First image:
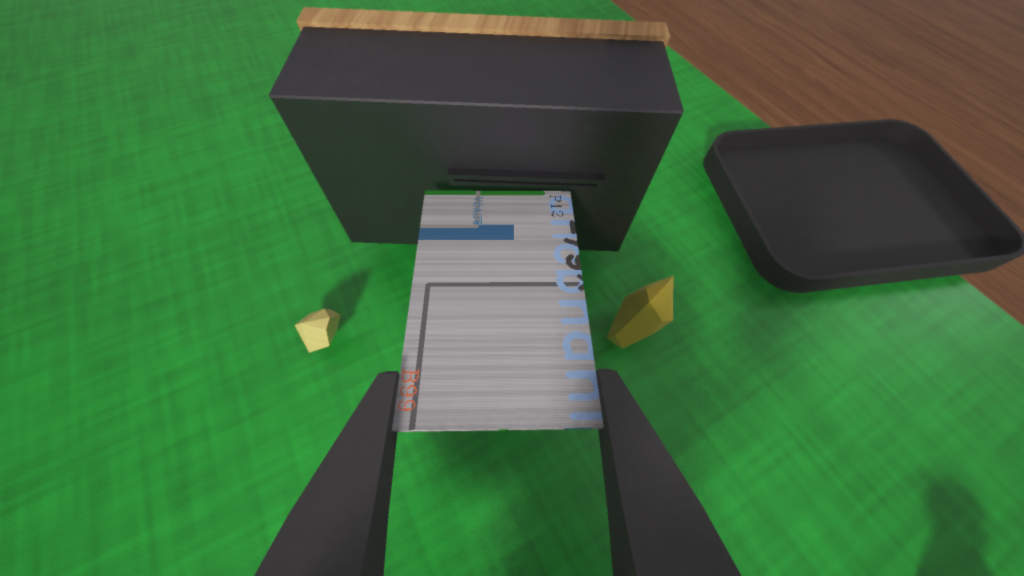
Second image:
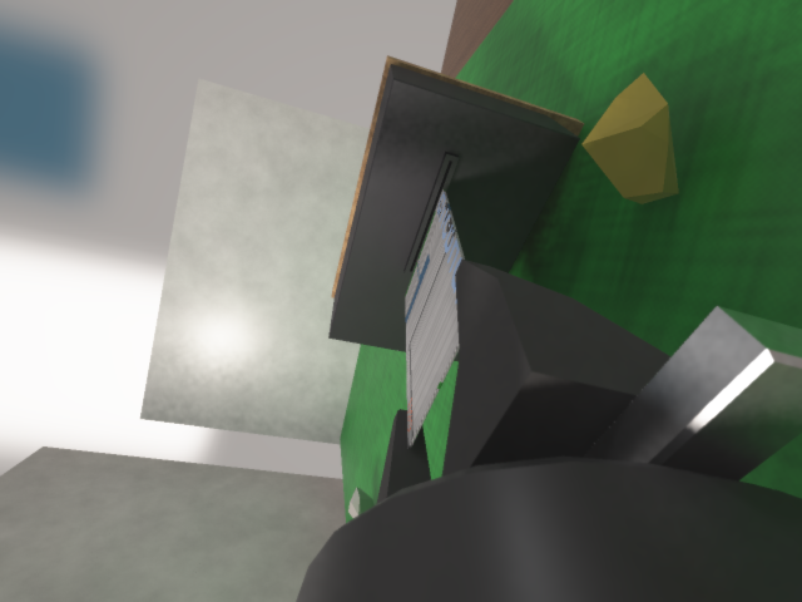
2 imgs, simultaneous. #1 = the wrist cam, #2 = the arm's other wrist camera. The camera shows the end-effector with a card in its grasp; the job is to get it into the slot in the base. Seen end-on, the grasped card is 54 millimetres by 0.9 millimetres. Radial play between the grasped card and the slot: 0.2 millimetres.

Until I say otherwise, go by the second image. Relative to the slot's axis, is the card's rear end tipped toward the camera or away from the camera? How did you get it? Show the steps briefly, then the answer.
Tip at (423, 246)
50 mm back along its center line: (430, 311)
If it were straight, that would be at (436, 317)
The difference has a component of 7.4 px toward the camera
At about 2.25 px/mm, that's 7.4 / 2.25 = 3.3 mm
Its rear end leans asin(3.3 / 50) = 4° that way, so its tip points away from the camera
Final answer: Toward
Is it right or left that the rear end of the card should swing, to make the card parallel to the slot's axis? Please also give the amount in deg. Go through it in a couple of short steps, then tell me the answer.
Tip at (423, 246)
50 mm back along its center line: (430, 311)
If it were straight, that would be at (436, 317)
The difference has a component of 4.7 px left
At about 2.91 px/mm, that's 4.7 / 2.91 = 1.6 mm
Its rear end leans asin(1.6 / 50) = 2° that way, so its tip points right
Final answer: Right, 2°
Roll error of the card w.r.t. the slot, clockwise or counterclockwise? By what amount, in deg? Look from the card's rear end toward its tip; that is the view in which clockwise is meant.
0°
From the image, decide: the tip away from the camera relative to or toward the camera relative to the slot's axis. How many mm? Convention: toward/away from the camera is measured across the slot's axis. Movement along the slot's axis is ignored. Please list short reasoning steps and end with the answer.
The second image: tip at (423, 246), slot at (429, 221)
The first image: tip at (498, 191), slot at (525, 182)
Let g be the gap along the axis, d the offset away from the second image's camera, and s the offset to the right in the second image
s ≈ -4.7 mm
In the second image it looks 10.1 mm out along the axis: 0.45 g + 0.89 d + 0.03 s = 10.1
In the first image it looks 3.1 mm out along the axis: 0.72 g + 0.3 d + 0.63 s = 3.1
Solving: g = 4.6 mm, d = 9.2 mm
Final answer: Away, 9.2 mm
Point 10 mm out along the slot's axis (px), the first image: (525, 202)
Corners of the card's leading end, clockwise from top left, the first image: (428, 190), (566, 190), (566, 192), (429, 191)
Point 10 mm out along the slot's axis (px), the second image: (431, 231)
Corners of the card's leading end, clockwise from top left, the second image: (441, 191), (443, 192), (407, 293), (406, 292)
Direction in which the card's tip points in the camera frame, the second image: [0.00, -0.56, 0.83]
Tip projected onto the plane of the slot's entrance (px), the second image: (422, 241)
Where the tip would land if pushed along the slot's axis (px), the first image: (498, 182)
